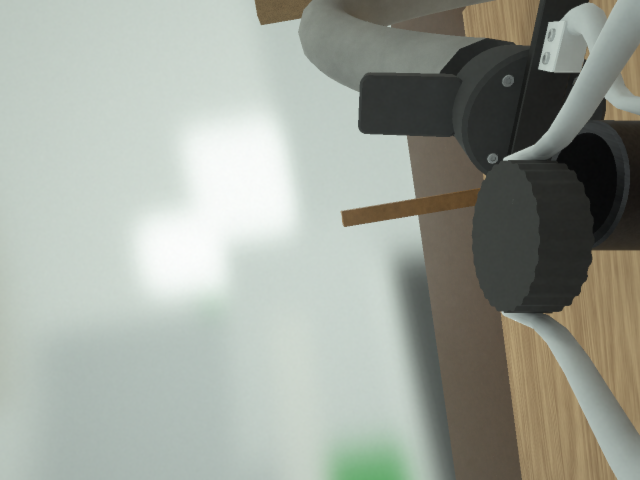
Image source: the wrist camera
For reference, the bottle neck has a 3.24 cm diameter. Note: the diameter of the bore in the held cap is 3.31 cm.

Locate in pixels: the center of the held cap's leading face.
x=543, y=236
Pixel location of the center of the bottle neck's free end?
x=578, y=186
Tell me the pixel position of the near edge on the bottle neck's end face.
x=624, y=182
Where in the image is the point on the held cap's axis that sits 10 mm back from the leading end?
x=504, y=236
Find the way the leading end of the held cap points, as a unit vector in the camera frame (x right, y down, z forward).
[1.00, 0.00, 0.01]
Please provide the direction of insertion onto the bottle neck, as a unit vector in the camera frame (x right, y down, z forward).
[1.00, 0.00, 0.01]
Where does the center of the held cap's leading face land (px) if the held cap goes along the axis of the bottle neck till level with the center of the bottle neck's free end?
x=576, y=236
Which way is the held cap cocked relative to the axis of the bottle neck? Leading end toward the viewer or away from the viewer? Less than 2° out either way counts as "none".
none
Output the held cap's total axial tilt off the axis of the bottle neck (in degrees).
0°
